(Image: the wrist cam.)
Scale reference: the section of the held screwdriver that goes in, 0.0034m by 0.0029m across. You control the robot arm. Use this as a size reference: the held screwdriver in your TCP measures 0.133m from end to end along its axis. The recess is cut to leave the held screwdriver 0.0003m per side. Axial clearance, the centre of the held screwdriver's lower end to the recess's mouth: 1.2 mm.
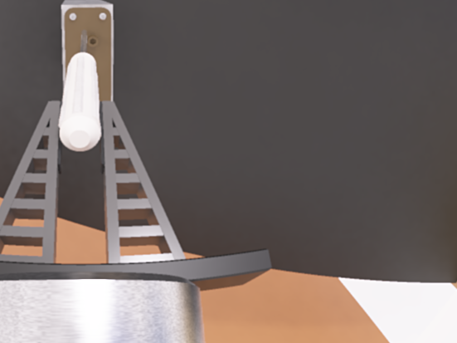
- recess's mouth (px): (92, 41)
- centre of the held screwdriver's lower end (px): (84, 32)
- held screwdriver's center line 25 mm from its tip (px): (83, 42)
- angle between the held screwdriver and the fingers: 28°
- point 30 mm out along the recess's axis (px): (95, 49)
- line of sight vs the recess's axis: 9°
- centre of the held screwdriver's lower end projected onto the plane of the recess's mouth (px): (84, 31)
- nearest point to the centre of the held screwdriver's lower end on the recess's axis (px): (92, 41)
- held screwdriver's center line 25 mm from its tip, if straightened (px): (85, 37)
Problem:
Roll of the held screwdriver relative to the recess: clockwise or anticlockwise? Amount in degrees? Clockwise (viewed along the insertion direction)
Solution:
Unclear from this view: probably between 34° clockwise and 10° anticlockwise. I'd look again from closer, or from another side.
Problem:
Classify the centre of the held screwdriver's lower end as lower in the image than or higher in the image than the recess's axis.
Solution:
higher
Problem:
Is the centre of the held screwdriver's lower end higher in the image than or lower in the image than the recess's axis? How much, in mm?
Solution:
6.1 mm higher
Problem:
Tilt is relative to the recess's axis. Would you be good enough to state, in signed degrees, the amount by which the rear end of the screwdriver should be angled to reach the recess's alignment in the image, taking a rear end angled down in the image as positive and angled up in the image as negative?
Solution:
-6°
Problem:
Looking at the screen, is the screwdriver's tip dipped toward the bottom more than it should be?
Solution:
No
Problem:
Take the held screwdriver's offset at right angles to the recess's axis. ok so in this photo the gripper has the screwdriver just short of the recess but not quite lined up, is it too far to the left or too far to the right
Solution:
too far to the left
